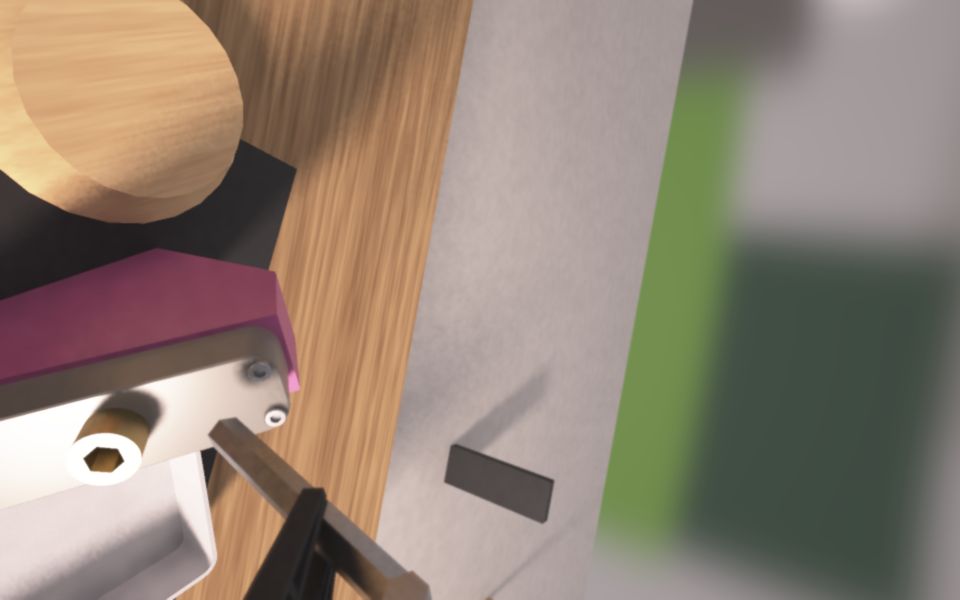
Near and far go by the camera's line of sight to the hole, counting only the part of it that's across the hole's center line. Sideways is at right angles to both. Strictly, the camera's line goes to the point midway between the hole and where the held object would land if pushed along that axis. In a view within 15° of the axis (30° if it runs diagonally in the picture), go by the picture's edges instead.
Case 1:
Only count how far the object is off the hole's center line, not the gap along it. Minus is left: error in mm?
27 mm
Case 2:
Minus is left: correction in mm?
-27 mm
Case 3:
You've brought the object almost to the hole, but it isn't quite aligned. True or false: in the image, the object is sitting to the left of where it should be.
False
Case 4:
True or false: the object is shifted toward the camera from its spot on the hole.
True
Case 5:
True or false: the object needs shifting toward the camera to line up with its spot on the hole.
False
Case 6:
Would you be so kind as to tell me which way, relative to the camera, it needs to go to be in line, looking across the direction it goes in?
Away from the camera
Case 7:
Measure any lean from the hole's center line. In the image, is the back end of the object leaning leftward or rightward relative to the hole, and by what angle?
Rightward, 28°
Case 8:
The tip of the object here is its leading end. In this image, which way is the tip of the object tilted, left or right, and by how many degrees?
Left, 28 degrees
